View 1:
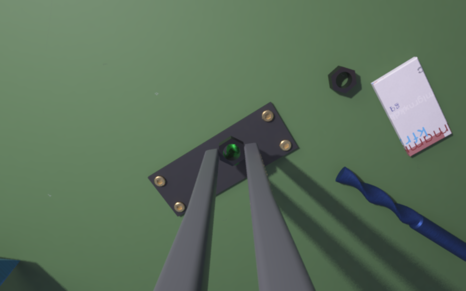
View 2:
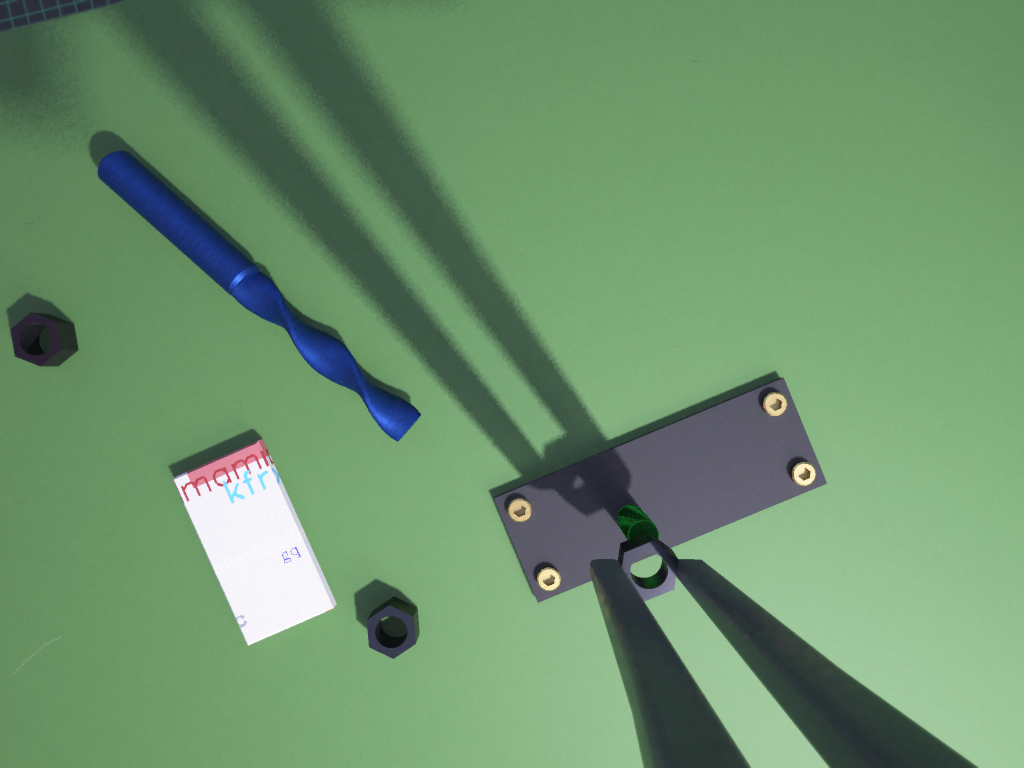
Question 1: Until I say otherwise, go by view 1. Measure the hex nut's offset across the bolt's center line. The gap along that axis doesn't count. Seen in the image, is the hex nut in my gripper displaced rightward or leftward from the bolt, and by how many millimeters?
Leftward, 0.8 mm

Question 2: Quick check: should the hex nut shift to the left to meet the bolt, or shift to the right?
It should shift to the right.

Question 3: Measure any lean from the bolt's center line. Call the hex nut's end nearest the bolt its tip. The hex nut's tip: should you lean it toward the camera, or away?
toward

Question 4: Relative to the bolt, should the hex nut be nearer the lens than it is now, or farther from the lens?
Farther
